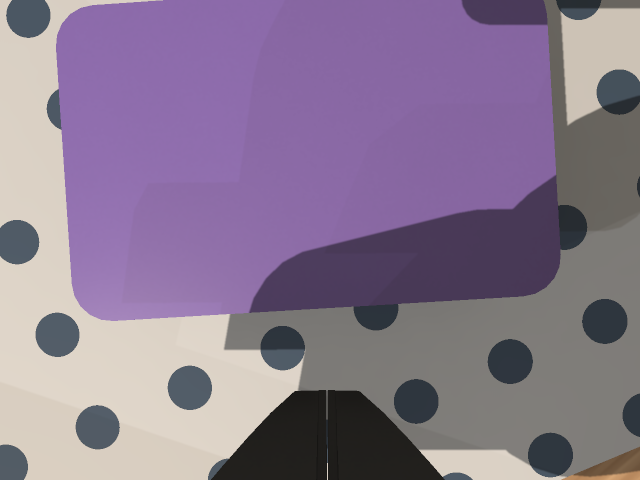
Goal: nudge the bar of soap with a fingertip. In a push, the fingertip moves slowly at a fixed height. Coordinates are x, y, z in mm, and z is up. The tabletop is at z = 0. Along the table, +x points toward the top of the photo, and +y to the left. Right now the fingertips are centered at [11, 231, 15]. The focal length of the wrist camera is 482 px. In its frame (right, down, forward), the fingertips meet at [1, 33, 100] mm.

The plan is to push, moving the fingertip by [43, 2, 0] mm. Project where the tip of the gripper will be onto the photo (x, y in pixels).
[315, 190]

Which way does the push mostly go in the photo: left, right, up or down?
up

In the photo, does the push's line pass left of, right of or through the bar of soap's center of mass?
Through it

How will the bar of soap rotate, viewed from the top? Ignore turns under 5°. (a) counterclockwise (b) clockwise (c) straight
c

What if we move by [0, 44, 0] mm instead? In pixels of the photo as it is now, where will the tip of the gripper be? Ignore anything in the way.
[113, 396]

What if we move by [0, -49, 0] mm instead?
[566, 398]

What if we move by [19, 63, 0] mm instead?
[24, 303]

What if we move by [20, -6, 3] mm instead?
[358, 305]
